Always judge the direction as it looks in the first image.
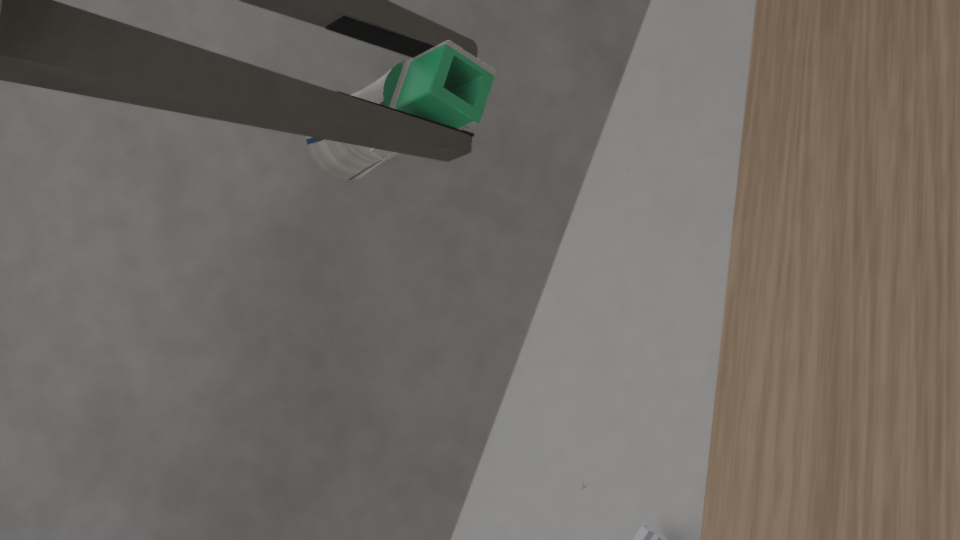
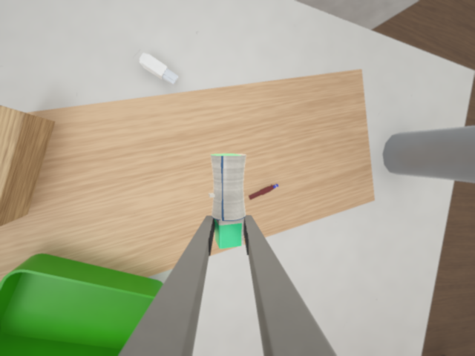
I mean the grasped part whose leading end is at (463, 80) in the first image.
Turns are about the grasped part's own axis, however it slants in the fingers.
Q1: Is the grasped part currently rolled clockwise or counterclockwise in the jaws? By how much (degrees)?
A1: clockwise, 15°
